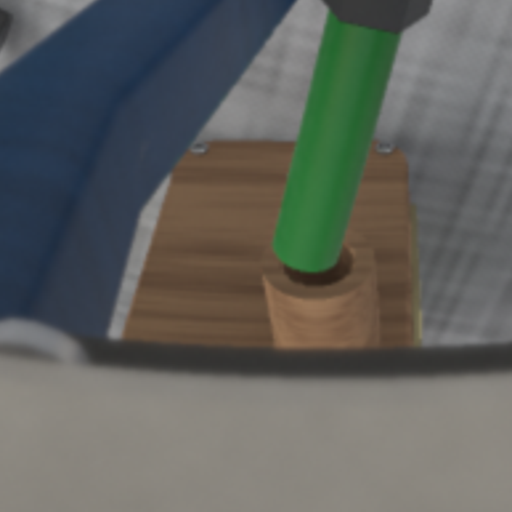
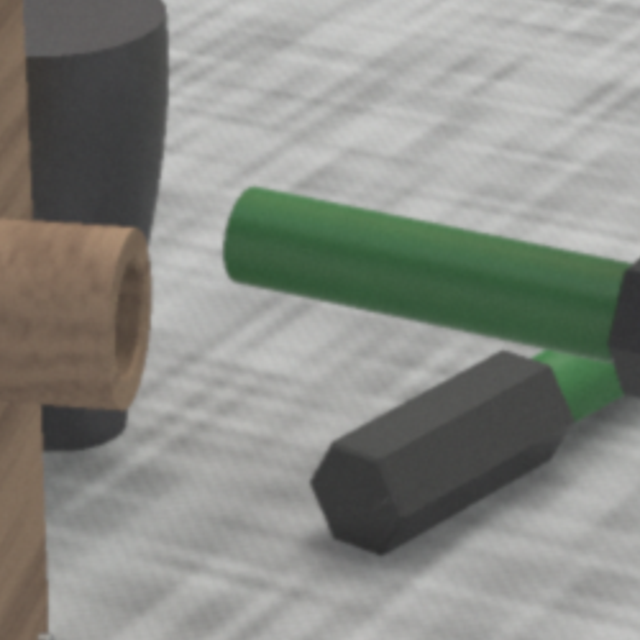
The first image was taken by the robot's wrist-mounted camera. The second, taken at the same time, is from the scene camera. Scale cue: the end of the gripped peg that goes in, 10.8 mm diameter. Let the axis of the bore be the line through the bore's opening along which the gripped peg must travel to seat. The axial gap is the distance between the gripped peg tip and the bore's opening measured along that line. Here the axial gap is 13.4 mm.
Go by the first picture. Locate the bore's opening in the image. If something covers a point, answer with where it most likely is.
(317, 260)

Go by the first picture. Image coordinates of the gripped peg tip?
(305, 248)

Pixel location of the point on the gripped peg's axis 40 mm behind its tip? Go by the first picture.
(359, 43)

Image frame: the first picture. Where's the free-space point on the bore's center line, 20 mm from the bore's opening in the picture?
(307, 175)

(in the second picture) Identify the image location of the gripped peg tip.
(246, 234)

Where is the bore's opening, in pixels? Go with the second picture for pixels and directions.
(130, 319)

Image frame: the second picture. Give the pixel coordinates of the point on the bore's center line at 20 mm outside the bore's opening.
(307, 332)

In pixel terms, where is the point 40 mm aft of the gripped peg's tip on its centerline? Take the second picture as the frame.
(581, 304)

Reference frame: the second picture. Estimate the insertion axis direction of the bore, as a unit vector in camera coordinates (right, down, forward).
[-0.98, -0.06, 0.21]

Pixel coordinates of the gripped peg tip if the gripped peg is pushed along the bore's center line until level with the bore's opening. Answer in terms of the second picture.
(126, 226)

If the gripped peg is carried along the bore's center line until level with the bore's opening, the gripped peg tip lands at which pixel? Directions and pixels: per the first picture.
(313, 304)

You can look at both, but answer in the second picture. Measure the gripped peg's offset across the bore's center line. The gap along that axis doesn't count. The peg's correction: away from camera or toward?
Away from the camera.

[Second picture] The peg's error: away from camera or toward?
Toward the camera.

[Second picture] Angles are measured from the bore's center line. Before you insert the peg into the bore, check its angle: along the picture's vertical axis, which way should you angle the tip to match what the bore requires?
Down

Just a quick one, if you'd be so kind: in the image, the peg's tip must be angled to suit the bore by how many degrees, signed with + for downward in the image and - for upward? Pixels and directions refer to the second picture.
+7.2°

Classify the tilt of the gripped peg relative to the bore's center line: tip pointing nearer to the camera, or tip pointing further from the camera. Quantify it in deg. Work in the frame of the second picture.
further, 14.0°

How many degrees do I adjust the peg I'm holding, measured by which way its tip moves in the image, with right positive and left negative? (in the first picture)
15.7°

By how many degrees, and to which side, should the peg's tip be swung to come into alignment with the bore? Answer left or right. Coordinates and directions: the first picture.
15.7 degrees, right
